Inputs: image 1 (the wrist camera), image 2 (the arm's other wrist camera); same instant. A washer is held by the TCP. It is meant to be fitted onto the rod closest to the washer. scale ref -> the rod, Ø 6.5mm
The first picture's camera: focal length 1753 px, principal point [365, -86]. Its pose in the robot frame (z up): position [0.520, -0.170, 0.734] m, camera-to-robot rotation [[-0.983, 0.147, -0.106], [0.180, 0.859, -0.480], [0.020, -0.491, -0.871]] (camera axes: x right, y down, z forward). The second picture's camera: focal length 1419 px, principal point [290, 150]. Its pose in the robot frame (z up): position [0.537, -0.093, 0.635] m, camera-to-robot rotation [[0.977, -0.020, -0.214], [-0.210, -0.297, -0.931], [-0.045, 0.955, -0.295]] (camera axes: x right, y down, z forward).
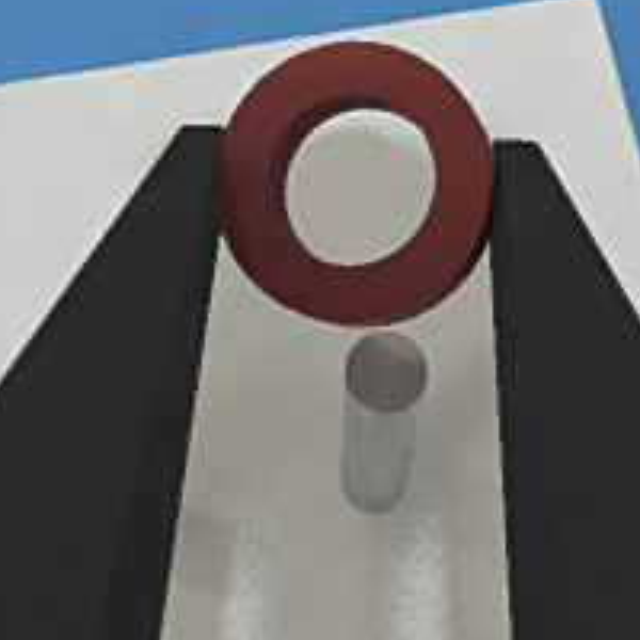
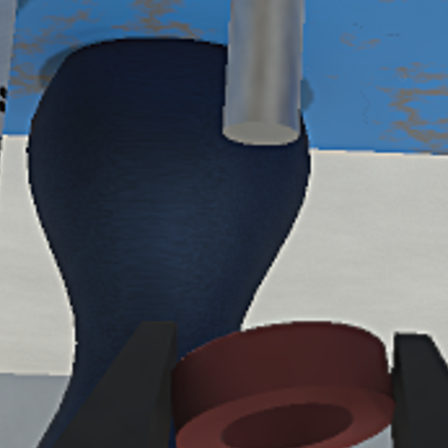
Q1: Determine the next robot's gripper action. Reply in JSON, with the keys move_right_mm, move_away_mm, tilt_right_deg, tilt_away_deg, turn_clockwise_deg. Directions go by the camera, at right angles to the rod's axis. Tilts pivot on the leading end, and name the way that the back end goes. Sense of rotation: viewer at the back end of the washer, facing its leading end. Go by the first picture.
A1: {"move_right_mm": 2.7, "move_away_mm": -7.7, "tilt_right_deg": 10, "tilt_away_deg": 14, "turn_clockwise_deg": 0}
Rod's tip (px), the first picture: [386, 371]
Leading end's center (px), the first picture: [365, 190]
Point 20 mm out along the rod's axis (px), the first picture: [395, 293]
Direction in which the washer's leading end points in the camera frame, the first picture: [0.18, 0.29, 0.94]
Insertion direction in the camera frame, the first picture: [-0.02, 0.49, 0.87]
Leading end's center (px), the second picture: [277, 365]
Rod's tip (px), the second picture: [260, 133]
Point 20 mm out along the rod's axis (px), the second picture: [248, 367]
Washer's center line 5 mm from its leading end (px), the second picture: [285, 419]
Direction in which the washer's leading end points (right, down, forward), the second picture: [-0.15, -0.86, 0.49]
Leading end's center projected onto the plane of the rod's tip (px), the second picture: [287, 161]
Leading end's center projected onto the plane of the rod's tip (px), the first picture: [360, 272]
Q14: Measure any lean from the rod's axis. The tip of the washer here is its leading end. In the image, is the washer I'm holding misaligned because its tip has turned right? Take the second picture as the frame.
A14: No
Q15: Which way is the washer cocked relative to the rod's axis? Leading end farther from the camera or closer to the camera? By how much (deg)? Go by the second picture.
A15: Farther, 13°
